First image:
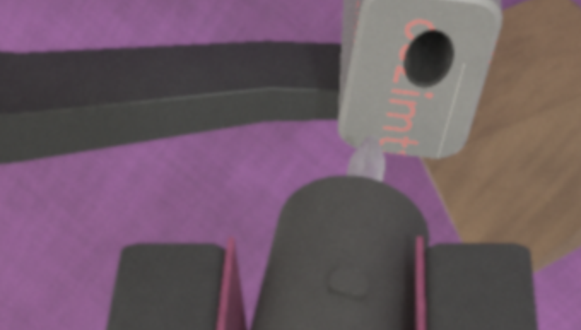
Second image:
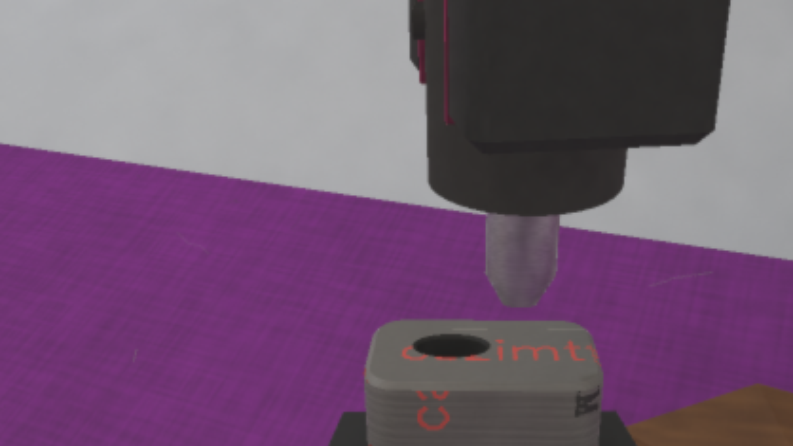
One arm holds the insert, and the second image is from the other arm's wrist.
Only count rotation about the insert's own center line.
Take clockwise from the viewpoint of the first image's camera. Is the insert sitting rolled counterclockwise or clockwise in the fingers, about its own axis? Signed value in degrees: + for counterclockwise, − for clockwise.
-12
